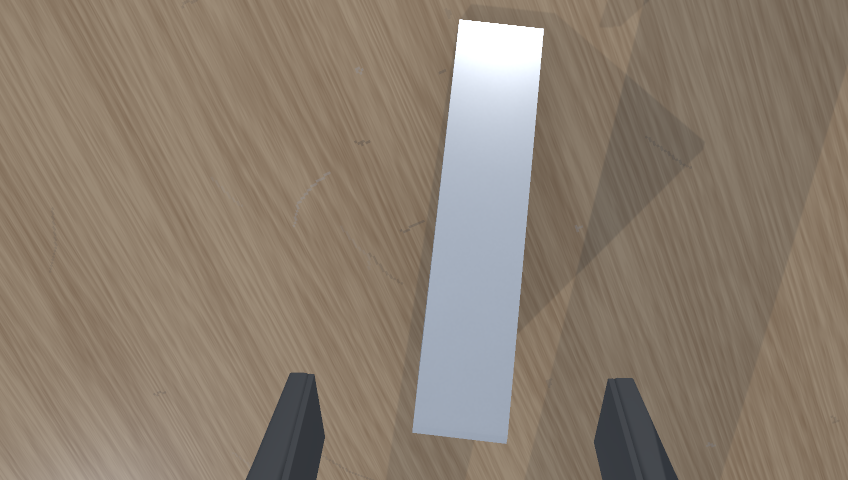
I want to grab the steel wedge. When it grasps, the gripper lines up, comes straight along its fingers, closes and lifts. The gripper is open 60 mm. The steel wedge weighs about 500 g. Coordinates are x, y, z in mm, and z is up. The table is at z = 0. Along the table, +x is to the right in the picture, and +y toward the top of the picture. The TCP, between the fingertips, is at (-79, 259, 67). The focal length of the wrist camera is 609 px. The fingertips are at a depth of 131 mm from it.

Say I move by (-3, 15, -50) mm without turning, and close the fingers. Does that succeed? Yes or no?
Yes
